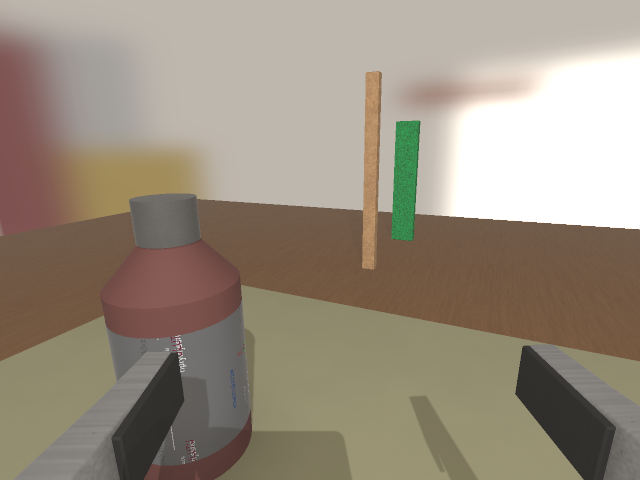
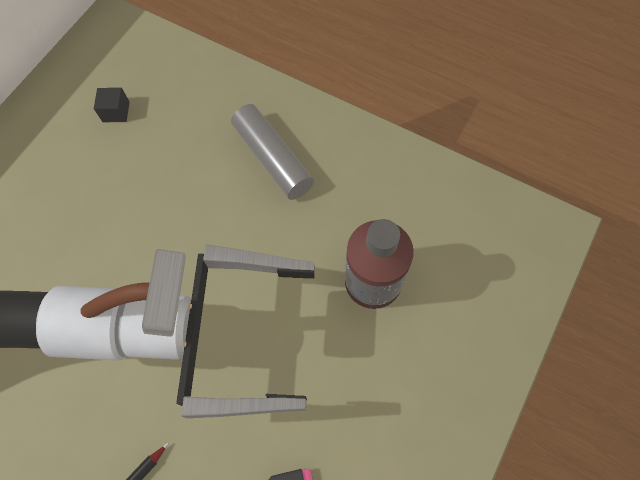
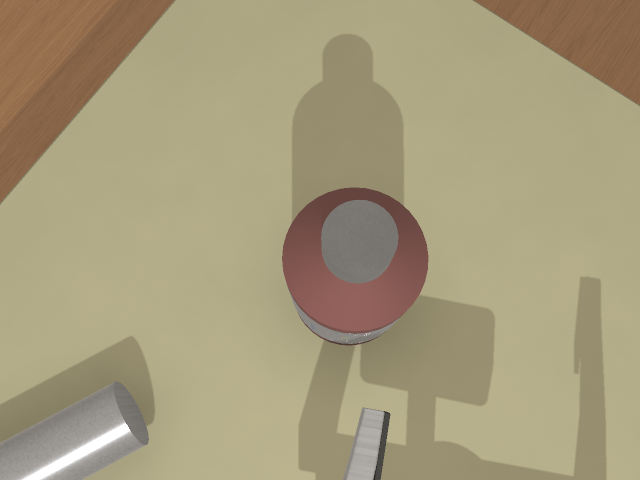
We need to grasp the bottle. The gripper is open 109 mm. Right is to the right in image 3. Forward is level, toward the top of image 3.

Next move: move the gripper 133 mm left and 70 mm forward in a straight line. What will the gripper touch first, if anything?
The bottle
